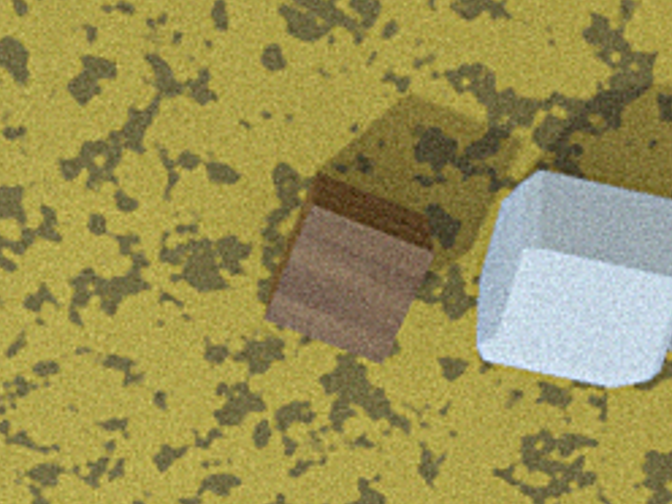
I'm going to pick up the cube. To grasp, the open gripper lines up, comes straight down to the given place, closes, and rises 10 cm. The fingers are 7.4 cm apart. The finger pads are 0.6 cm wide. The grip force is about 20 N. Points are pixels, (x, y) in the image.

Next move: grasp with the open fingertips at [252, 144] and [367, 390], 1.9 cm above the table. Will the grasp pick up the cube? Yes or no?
No
